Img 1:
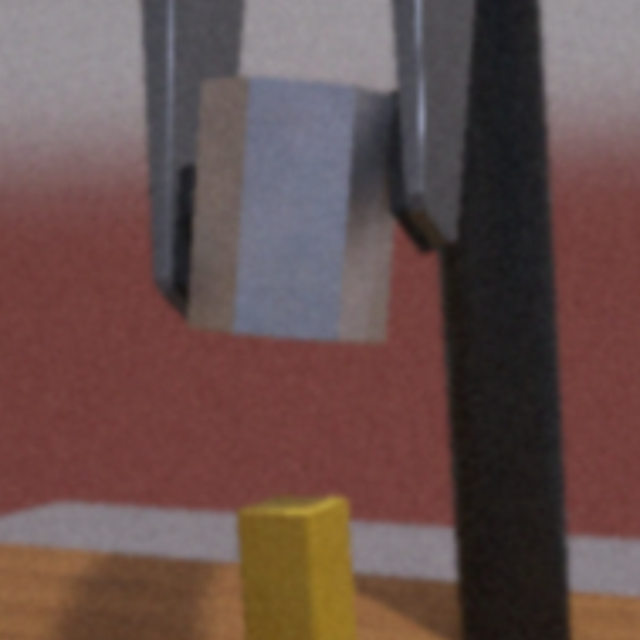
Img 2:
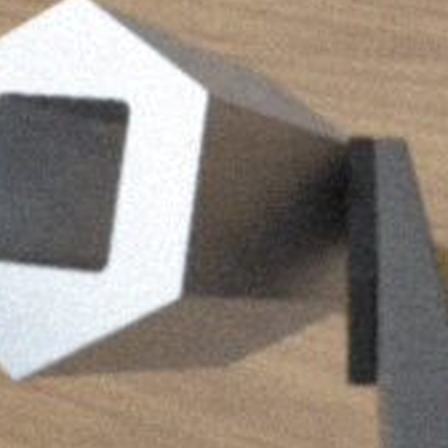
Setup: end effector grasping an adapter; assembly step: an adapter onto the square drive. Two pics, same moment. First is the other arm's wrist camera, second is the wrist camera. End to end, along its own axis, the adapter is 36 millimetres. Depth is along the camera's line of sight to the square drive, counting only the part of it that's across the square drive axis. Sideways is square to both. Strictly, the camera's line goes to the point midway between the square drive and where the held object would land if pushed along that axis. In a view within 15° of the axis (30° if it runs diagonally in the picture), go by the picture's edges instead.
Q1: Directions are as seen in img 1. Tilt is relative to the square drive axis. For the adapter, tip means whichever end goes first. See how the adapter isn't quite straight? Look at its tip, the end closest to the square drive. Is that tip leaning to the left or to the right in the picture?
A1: Left
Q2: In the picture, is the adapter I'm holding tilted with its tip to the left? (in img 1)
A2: Yes
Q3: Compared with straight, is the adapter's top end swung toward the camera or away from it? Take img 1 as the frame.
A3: The top end is swung away from the camera.
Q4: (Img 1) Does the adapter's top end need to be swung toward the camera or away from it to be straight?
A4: The top end needs to be swung toward the camera.
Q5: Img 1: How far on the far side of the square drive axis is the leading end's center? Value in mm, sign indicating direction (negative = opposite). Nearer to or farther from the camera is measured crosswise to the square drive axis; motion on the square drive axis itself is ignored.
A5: 1.5
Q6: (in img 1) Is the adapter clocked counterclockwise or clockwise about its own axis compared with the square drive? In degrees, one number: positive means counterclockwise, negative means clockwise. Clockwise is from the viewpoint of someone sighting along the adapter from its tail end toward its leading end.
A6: 0
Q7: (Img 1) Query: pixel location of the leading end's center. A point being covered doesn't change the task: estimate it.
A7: (286, 335)
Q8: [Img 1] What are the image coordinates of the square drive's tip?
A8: (292, 505)
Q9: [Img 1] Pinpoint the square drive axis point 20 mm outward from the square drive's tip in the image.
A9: (283, 372)
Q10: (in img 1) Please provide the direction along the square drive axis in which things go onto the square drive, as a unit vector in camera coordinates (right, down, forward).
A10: [0.05, 0.98, 0.18]
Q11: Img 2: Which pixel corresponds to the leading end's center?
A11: (247, 215)
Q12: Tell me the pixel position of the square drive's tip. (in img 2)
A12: (318, 237)
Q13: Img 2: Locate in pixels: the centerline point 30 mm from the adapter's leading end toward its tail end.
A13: (88, 186)
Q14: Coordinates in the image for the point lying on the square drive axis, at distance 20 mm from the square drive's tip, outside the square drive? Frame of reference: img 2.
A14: (266, 207)
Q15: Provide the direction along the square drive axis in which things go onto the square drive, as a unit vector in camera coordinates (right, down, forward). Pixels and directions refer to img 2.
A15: [0.27, 0.38, 0.89]
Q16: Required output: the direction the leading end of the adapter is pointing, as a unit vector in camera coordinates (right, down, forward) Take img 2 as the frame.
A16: [0.37, 0.28, 0.88]
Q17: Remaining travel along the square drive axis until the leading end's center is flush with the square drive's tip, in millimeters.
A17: 25.2 mm
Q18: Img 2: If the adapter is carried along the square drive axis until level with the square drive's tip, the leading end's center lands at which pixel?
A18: (316, 252)
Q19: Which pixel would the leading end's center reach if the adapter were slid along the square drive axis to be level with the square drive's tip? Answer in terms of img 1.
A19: (298, 503)
